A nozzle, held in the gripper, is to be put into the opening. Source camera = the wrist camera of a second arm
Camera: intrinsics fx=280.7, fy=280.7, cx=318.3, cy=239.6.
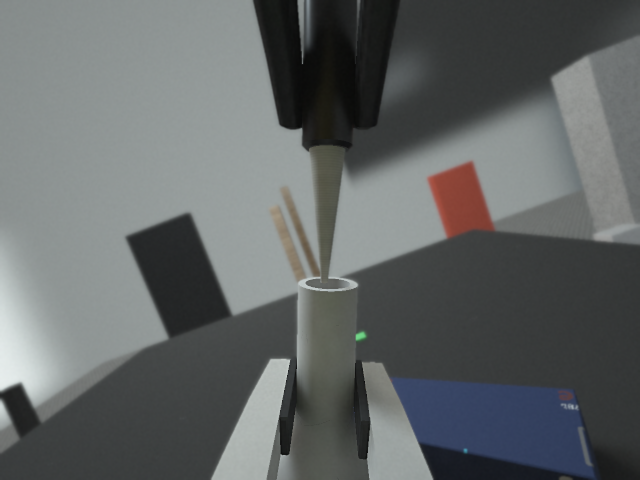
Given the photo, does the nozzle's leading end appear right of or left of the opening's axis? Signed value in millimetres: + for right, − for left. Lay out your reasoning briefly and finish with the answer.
Tip at x=324, y=282, opening at x=327, y=283
Gap along the axis ≈ 0.6 mm
Pushed straight in, it lands at x=324, y=284
Its miss has a component of 3.6 px left
Scale that way ≈ 3.67 px/mm
Offset = 3.6 / 3.67 = 1.0 mm
Answer: -1.0
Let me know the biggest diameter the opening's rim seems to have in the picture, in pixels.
45
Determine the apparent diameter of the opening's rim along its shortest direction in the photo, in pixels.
11
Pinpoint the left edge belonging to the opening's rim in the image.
x=305, y=282
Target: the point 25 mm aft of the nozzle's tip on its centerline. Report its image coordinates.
x=326, y=188
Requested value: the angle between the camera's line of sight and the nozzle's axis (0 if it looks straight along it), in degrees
76
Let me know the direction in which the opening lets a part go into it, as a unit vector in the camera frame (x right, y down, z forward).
[-0.02, 1.00, 0.09]
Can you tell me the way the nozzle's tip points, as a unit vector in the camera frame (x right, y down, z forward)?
[-0.02, 1.00, 0.09]
